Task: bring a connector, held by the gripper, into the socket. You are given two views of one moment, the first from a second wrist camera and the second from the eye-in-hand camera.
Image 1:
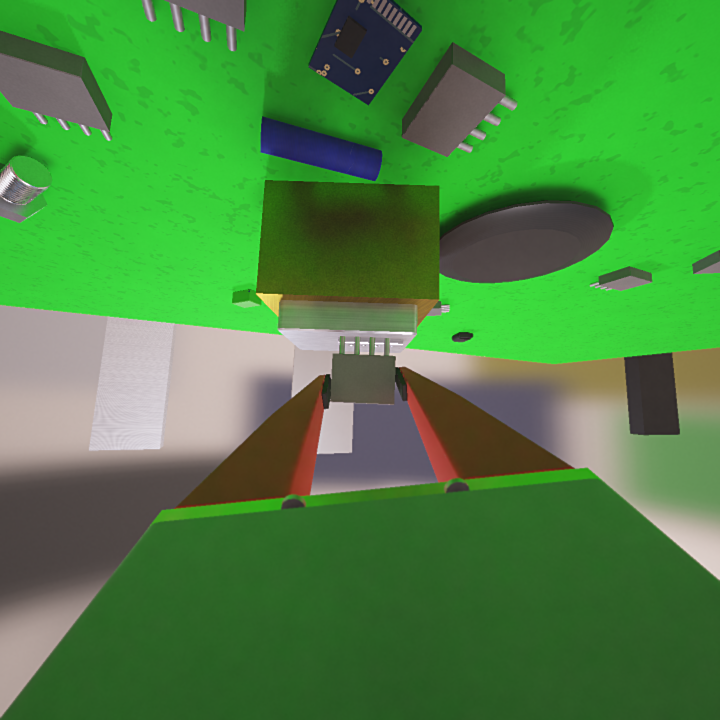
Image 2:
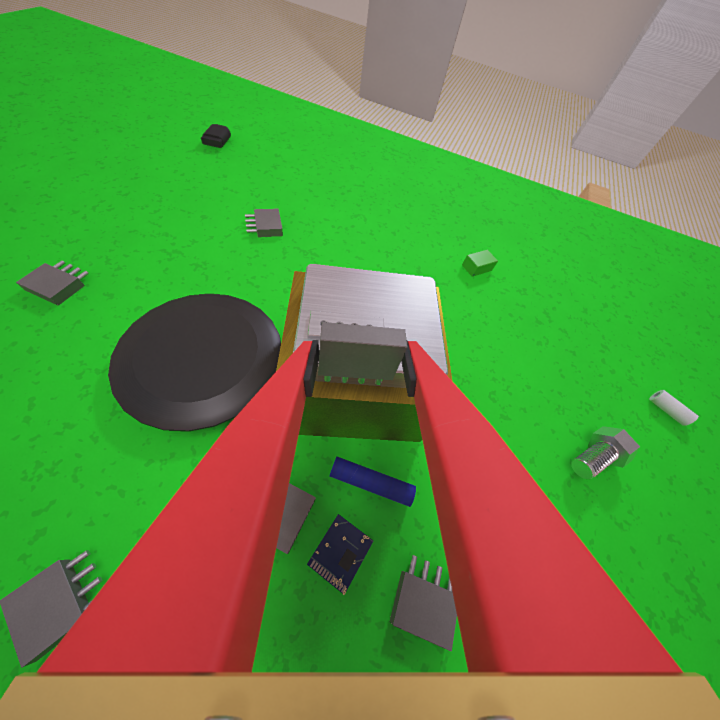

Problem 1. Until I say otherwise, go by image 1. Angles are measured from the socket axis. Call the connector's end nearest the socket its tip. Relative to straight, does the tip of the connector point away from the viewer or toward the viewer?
toward
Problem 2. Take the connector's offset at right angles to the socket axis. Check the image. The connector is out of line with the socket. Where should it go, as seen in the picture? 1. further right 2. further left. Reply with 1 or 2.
1
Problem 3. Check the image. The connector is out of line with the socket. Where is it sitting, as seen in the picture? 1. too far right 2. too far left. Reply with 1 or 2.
2
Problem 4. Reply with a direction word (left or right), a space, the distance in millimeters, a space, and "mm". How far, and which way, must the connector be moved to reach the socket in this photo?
right 3.2 mm
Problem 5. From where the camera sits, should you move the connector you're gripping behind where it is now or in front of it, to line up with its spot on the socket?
Behind
